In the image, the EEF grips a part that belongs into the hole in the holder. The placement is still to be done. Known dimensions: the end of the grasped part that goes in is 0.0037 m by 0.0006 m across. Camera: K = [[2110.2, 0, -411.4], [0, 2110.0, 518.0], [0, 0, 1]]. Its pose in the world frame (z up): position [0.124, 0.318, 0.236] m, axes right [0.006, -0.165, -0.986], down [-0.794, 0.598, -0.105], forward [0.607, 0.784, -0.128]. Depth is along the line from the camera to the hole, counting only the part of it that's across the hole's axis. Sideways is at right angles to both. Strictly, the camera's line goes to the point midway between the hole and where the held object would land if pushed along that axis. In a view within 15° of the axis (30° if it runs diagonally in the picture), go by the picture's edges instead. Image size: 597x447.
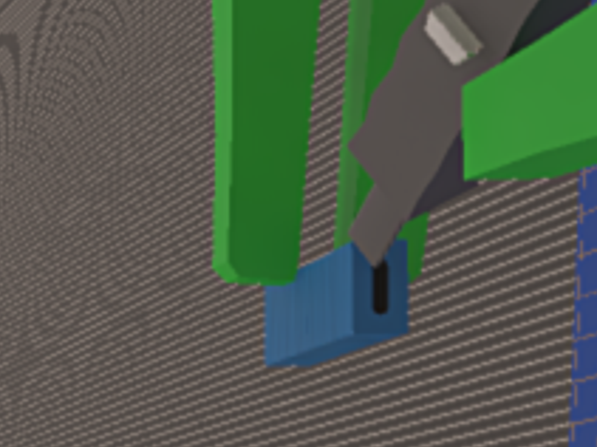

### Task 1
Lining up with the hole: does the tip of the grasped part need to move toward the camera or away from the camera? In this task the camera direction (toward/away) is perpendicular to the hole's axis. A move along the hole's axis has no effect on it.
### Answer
Away
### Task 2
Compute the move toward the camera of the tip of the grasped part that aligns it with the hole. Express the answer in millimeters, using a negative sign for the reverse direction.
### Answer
-0.6
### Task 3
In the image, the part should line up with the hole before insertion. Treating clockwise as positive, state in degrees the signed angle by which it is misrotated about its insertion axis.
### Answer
-28°
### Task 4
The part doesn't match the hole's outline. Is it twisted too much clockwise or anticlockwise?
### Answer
anticlockwise
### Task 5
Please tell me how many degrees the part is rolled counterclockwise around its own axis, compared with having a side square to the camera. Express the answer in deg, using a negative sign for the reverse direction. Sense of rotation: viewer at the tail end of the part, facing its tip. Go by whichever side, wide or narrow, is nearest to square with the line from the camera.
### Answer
-30
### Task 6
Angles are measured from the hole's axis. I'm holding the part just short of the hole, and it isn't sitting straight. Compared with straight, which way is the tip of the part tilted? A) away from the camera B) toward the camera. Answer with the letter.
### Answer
B
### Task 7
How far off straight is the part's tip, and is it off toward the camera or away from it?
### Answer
9°, toward the camera
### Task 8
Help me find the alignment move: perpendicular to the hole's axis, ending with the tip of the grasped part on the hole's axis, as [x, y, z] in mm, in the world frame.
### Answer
[-2.2, 1.1, -2.1]
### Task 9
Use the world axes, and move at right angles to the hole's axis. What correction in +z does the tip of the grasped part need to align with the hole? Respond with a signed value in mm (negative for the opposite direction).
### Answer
-2.1
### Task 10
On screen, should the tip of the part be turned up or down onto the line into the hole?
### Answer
up
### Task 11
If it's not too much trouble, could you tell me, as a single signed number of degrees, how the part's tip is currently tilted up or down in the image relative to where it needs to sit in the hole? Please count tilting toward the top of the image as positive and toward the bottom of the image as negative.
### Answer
-19°
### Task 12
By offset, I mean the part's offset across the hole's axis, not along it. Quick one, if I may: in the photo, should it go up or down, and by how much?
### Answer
Down, 3.2 mm
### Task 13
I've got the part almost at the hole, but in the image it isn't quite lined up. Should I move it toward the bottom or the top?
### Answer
bottom
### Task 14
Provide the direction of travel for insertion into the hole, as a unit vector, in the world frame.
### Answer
[0.59, 0.78, -0.19]
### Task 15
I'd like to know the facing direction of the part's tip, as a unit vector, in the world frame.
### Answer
[0.26, 0.94, -0.21]
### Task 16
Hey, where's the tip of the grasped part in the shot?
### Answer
[363, 248]
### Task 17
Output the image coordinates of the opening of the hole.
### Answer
[380, 286]
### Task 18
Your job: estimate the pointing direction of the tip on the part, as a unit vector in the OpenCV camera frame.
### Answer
[0.06, 0.38, 0.93]
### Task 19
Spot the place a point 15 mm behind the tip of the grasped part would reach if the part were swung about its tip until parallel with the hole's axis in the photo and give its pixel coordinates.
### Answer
[429, 216]
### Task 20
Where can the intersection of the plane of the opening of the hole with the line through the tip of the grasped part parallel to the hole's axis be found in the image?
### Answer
[354, 253]
